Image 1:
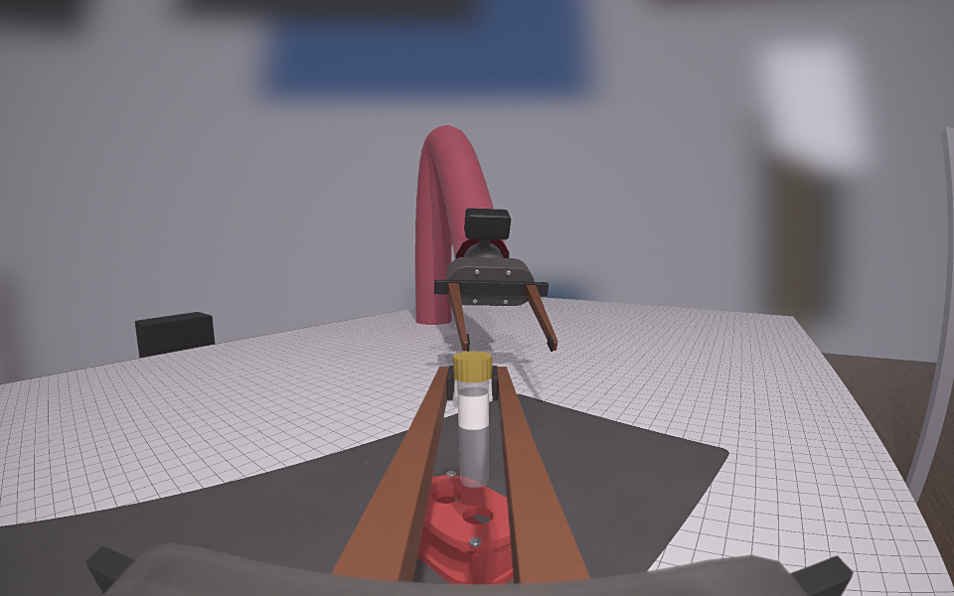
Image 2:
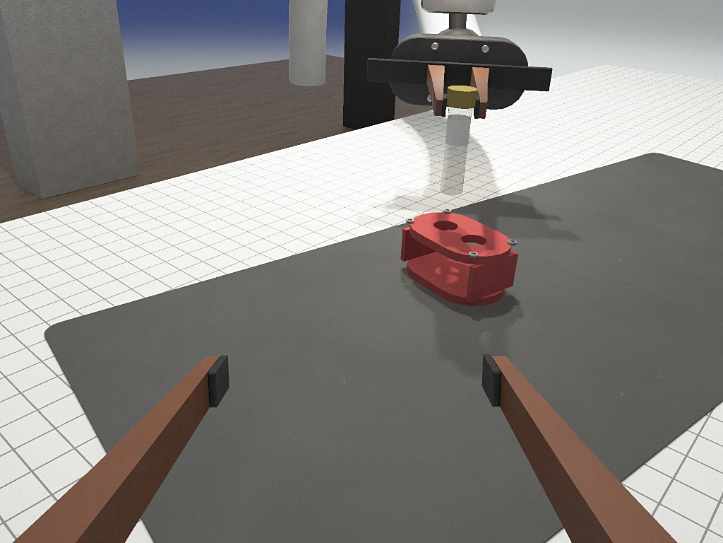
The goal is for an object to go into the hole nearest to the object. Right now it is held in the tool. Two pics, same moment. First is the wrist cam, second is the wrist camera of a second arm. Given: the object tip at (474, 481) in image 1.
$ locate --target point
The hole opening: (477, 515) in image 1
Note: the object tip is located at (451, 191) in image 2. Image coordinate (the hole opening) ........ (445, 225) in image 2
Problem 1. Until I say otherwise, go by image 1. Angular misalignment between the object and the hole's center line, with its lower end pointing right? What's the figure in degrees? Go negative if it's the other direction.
0
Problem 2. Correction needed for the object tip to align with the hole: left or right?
Right
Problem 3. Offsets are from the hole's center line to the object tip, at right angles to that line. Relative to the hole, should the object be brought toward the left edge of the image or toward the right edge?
It should be brought toward the right edge.
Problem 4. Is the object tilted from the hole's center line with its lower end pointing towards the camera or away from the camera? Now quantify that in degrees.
0 degrees
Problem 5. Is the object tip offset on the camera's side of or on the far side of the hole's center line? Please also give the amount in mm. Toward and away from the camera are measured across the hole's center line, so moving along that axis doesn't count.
Camera's side, 1.6 mm
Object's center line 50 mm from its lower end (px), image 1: (472, 368)
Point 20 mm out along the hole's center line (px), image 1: (477, 478)
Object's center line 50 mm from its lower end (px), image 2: (461, 98)
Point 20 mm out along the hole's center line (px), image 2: (449, 191)
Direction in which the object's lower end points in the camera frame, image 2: [-0.04, 0.89, 0.46]
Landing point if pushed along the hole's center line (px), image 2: (447, 224)
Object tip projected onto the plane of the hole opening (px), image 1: (475, 517)
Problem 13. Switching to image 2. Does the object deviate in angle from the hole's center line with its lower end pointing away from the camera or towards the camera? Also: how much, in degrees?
0 degrees
